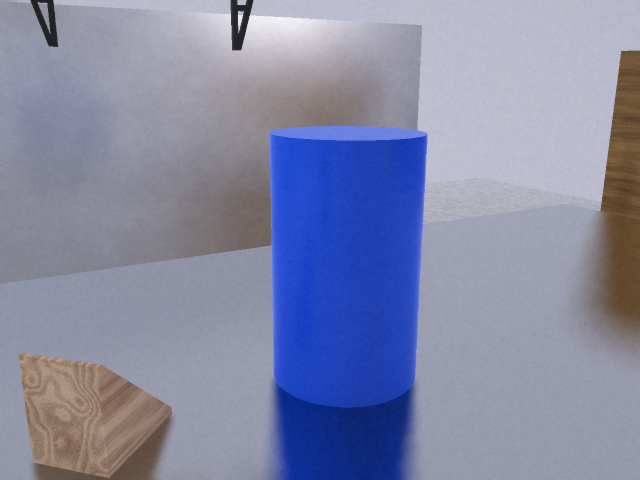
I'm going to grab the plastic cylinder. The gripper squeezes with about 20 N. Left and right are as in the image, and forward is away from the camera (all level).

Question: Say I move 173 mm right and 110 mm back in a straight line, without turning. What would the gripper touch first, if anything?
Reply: Nothing
